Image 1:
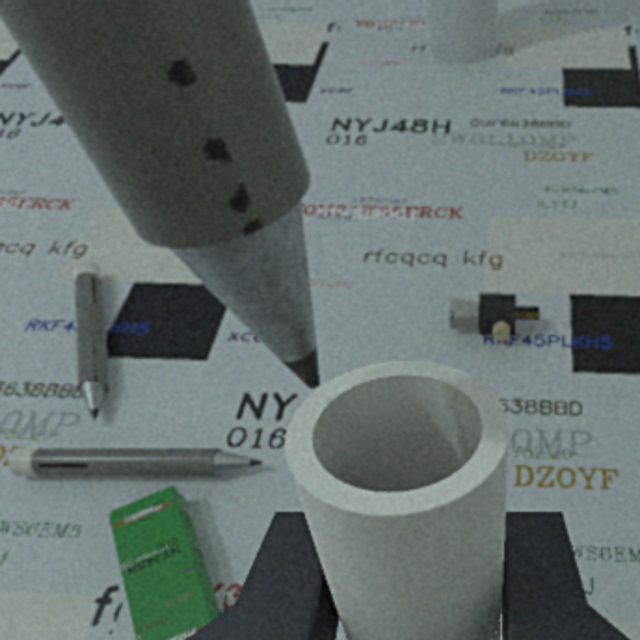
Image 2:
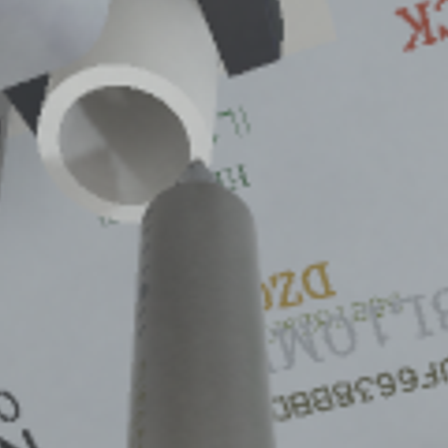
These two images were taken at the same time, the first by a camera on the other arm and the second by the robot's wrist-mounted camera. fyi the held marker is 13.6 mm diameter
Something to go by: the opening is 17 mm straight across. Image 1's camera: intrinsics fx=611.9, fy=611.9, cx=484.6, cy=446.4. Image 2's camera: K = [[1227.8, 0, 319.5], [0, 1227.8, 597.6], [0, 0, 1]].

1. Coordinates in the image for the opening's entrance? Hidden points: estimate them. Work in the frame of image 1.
[398, 428]
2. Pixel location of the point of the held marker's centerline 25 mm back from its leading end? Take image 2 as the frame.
[199, 255]
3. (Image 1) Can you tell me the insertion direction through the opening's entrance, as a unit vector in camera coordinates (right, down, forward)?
[0.00, 0.70, 0.71]
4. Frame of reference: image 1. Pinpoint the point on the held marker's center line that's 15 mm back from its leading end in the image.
[252, 257]
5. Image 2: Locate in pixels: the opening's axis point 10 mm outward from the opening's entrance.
[117, 192]
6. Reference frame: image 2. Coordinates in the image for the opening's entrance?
[124, 147]
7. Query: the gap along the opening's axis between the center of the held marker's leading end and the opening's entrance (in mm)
2.6 mm
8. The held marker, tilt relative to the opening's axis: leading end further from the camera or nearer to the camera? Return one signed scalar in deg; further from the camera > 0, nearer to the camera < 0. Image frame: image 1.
4
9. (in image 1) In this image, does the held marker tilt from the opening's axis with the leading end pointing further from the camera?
Yes
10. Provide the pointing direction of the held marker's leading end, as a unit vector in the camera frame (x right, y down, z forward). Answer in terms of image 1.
[0.12, 0.62, 0.78]
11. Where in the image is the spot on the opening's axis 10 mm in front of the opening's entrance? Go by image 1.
[386, 346]
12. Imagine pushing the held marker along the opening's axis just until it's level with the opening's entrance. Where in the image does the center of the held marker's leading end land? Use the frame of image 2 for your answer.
[198, 152]
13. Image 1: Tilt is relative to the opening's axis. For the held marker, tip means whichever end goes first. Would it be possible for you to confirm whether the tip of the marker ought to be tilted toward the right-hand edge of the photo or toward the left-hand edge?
It ought to be tilted toward the left-hand edge.
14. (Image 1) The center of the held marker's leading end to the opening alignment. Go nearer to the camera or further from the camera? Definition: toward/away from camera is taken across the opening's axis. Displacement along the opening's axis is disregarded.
Nearer
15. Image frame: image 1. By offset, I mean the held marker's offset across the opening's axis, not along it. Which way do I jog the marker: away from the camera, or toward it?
toward
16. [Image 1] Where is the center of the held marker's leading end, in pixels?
[313, 383]
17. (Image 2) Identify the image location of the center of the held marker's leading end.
[197, 163]
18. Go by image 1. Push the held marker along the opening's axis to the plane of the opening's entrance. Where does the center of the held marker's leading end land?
[318, 402]
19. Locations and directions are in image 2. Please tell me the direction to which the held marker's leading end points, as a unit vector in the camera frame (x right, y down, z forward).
[-0.08, -0.68, 0.73]
